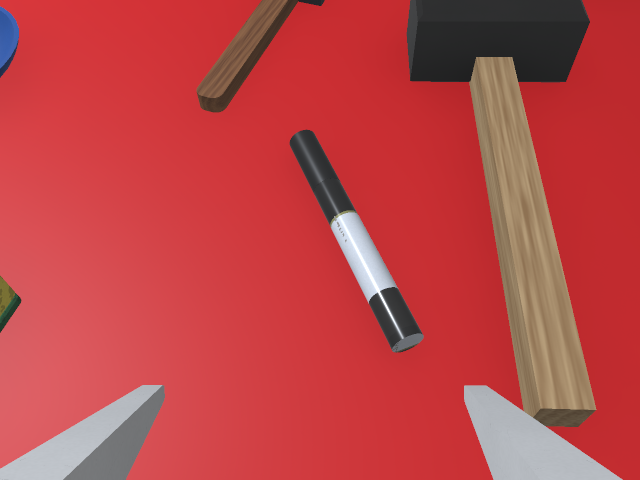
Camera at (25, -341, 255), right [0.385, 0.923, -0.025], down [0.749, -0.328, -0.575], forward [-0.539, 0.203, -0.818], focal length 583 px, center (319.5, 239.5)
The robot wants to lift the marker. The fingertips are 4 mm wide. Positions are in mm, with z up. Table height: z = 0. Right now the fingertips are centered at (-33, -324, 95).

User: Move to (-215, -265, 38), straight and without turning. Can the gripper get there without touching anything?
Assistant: Yes
